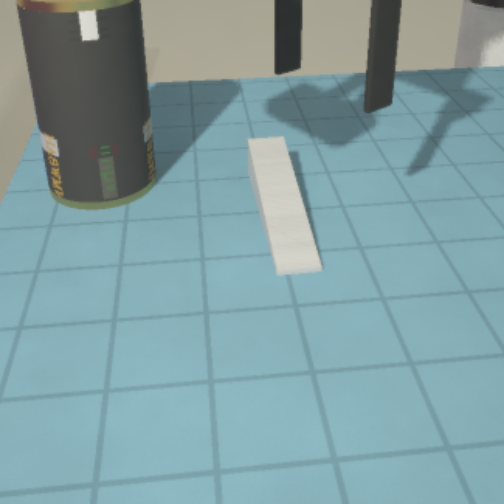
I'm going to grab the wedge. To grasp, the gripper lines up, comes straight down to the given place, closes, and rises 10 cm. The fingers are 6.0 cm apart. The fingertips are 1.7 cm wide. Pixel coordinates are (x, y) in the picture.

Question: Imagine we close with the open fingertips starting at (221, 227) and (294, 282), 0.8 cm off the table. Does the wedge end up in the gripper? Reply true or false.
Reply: false
